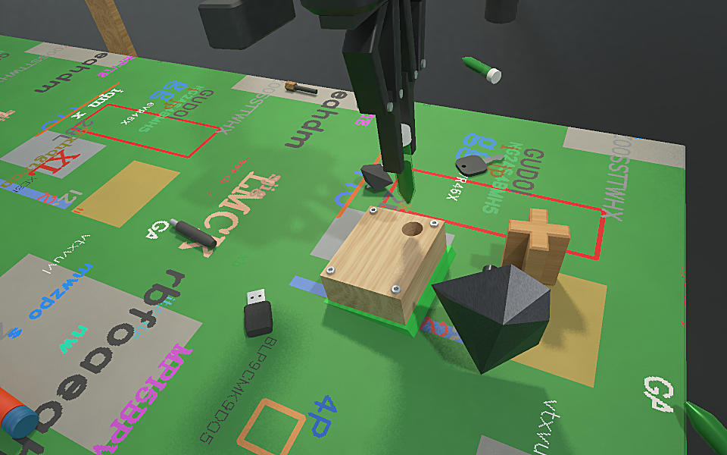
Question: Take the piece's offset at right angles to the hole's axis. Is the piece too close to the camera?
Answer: No.
